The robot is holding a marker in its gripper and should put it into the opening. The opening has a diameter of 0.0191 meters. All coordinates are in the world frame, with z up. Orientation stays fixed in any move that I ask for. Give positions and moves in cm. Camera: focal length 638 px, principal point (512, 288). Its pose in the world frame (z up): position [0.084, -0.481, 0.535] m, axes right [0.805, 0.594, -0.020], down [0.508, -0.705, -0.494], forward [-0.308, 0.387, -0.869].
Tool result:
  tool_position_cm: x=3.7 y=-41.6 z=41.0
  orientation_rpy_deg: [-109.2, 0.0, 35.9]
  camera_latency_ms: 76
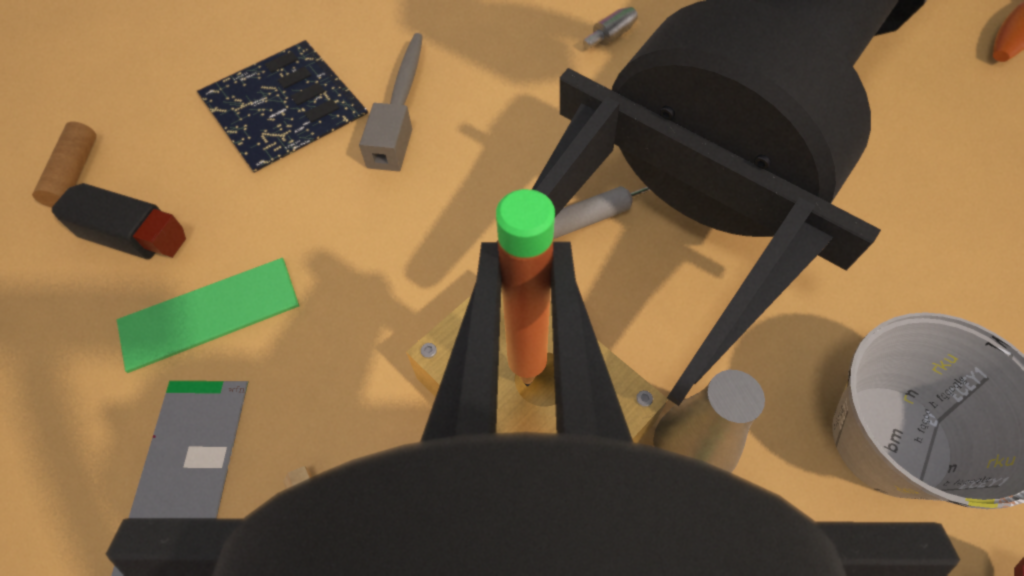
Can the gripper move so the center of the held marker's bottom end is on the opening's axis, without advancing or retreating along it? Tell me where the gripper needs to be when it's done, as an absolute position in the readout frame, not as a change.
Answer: x=4.0 y=-41.1 z=41.0
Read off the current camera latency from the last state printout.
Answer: 76 ms
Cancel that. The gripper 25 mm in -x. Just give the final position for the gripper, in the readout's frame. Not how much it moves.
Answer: x=1.2 y=-41.6 z=41.0
